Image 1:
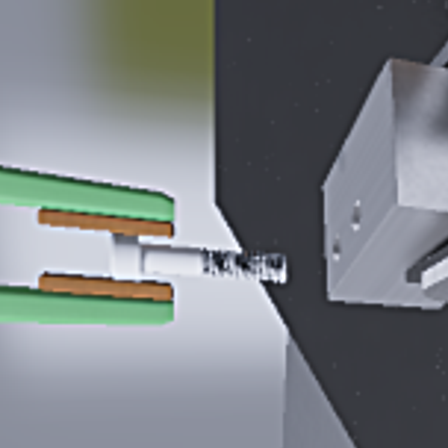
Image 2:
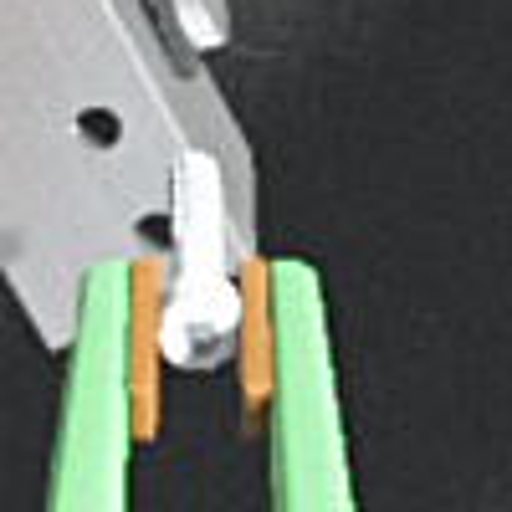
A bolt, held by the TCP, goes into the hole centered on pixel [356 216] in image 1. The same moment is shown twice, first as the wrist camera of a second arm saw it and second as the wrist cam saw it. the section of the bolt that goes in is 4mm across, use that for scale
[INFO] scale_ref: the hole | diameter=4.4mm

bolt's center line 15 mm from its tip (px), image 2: (196, 275)
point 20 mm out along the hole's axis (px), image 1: (217, 200)
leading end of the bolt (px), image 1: (284, 267)

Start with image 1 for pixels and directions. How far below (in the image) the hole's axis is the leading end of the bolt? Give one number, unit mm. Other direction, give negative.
8.3
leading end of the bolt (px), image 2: (192, 173)
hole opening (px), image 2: (97, 129)
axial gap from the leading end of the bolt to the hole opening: 10.7 mm
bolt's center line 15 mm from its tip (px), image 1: (174, 260)
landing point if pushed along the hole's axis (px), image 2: (192, 109)
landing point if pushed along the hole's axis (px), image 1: (355, 274)
